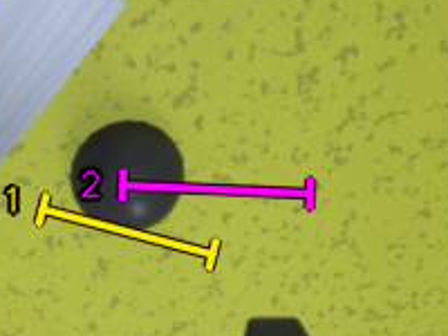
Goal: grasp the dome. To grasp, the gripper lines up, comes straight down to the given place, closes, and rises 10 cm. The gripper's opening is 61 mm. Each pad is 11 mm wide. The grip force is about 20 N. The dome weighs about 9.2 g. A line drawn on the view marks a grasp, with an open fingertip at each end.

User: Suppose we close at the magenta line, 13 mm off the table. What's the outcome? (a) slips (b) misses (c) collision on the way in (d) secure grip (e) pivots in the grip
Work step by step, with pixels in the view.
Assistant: Open fingertips: (122, 185) and (309, 193)
Way in: a finger hits the dome at (122, 197).
Answer: c
